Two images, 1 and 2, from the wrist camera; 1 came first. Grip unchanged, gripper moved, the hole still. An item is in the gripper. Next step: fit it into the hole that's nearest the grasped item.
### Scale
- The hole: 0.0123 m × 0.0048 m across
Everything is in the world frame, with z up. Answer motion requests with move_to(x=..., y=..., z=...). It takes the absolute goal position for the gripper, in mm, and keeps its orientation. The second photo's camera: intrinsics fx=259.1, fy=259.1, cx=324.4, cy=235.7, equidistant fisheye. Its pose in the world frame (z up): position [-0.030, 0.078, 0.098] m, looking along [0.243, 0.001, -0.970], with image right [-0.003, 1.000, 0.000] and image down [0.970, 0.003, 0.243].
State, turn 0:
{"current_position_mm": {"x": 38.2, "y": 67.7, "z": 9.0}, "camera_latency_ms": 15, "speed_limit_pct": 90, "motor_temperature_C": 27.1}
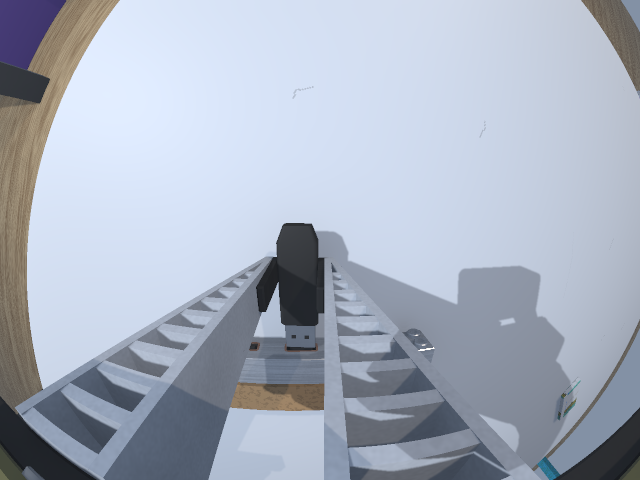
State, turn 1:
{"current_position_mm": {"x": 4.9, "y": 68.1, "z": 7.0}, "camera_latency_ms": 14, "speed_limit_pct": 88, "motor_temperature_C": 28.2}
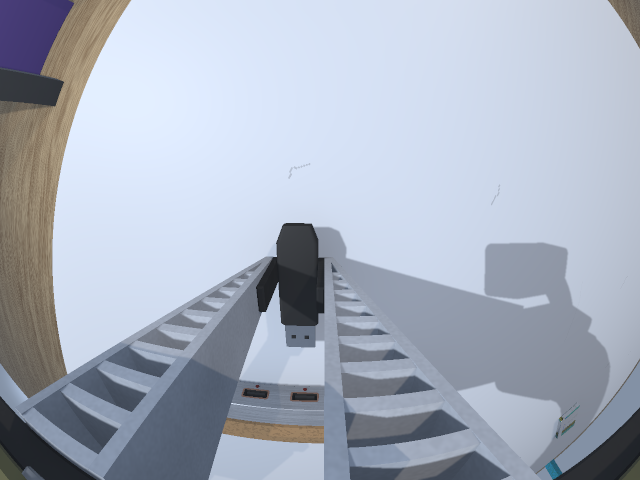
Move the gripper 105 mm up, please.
move_to(x=4.9, y=68.1, z=112.0)
